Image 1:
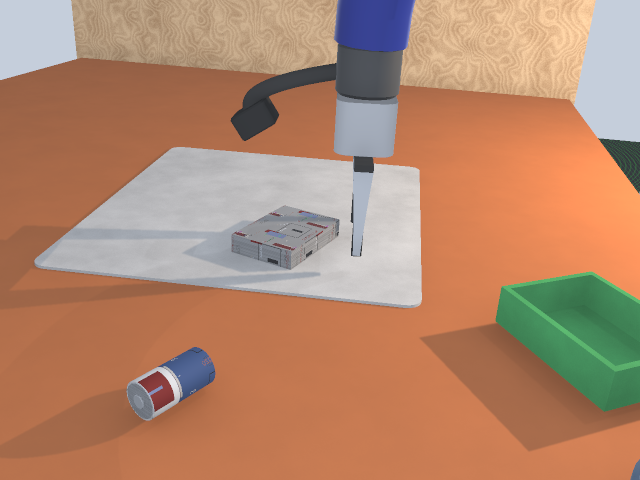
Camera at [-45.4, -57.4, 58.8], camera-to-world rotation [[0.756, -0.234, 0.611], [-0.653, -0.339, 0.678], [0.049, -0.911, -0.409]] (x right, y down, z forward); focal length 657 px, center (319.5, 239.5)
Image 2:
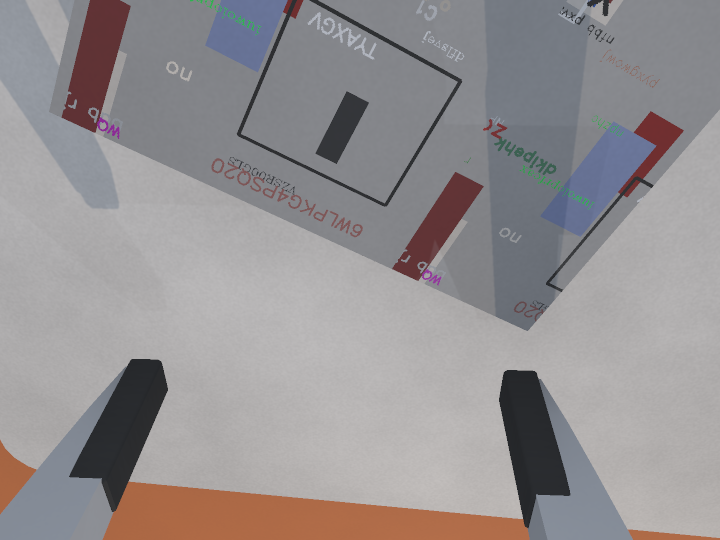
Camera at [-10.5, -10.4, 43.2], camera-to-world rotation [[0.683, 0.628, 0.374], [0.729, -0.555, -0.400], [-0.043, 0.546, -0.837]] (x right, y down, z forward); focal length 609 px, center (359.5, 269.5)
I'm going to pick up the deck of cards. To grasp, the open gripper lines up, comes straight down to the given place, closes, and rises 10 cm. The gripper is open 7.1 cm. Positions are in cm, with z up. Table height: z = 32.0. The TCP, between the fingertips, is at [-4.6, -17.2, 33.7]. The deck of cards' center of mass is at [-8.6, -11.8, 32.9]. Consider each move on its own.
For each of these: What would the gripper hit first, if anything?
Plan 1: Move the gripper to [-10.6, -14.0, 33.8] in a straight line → The deck of cards
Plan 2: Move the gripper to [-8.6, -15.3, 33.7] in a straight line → The deck of cards
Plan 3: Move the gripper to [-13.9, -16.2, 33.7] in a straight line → The deck of cards
